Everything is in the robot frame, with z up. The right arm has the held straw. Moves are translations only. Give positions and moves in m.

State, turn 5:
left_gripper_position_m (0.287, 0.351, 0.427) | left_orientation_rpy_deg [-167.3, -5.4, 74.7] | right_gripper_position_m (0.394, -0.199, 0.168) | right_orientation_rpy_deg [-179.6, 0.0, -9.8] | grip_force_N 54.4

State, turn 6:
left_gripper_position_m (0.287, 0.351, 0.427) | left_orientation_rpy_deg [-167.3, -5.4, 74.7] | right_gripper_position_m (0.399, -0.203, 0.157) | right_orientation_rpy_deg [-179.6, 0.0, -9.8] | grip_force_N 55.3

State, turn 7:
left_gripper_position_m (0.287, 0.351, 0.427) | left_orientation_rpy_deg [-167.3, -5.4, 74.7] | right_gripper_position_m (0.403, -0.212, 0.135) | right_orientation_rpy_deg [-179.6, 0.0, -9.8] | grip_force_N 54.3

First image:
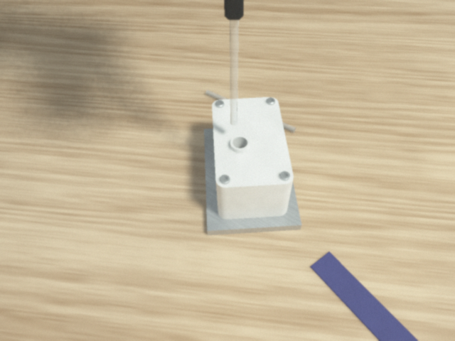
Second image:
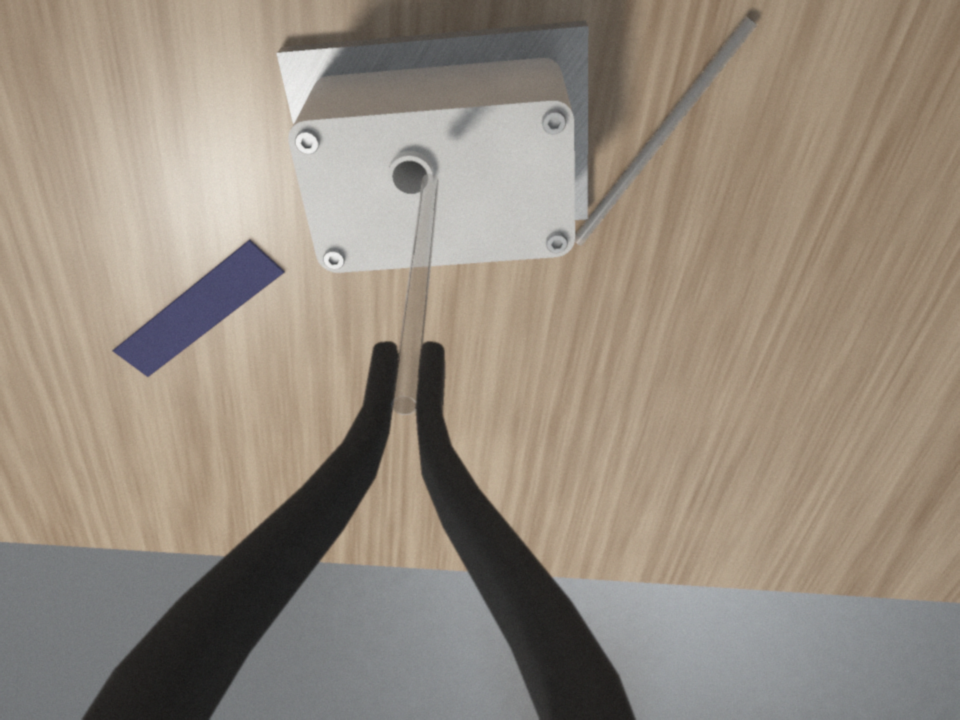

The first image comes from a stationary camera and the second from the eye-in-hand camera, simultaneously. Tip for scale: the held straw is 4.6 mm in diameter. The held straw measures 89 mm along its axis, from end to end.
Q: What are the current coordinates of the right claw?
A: (0.403, -0.212, 0.135)
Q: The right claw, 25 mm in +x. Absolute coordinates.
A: (0.428, -0.212, 0.135)
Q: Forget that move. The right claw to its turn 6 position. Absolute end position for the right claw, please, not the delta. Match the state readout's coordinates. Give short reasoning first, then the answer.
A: Now at (0.403, -0.212, 0.135)
Move by (-0.004, 0.009, 0.022)
x: 0.403 - 0.004 = 0.399
y: -0.212 + 0.009 = -0.203
z: 0.135 + 0.022 = 0.157
=> (0.399, -0.203, 0.157)
